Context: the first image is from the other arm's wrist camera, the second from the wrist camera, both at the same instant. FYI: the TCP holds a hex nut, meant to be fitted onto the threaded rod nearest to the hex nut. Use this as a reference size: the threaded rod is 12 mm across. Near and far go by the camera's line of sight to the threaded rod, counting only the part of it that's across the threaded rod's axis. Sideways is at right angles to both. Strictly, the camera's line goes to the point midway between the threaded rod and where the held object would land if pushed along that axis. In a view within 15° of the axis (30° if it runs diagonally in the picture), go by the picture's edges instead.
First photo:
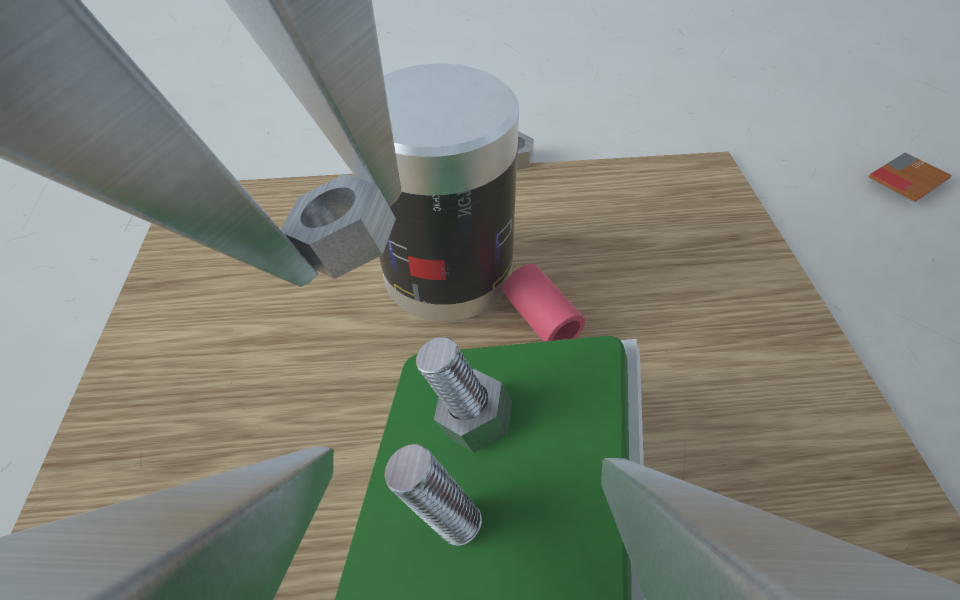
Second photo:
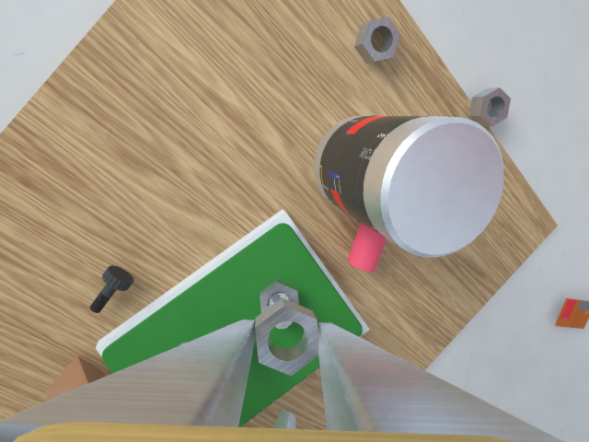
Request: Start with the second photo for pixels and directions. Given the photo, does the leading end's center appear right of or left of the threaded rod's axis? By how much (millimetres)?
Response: Left, 0.3 mm
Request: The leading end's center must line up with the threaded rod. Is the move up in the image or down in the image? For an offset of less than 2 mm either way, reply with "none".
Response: Down
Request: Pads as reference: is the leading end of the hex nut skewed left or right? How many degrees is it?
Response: Left, 5°
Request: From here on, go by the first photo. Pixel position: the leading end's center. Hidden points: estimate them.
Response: (350, 242)
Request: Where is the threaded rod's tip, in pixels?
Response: (435, 353)
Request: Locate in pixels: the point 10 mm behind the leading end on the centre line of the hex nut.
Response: (328, 207)
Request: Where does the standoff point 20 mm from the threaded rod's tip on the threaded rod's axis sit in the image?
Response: (401, 304)
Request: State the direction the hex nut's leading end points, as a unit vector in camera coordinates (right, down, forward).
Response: [0.30, 0.65, 0.70]
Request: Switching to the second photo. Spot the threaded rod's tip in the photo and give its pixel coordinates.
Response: (281, 315)
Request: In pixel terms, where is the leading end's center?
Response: (285, 330)
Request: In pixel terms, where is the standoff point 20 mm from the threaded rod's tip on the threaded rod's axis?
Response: (283, 328)
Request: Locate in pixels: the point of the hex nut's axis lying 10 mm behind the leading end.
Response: (287, 340)
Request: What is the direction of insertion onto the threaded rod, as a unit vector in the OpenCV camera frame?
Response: [-0.08, 0.01, 1.00]
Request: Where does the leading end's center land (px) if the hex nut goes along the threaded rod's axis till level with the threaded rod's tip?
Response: (281, 304)
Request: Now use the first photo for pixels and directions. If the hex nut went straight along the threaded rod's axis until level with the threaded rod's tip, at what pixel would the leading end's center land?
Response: (423, 347)
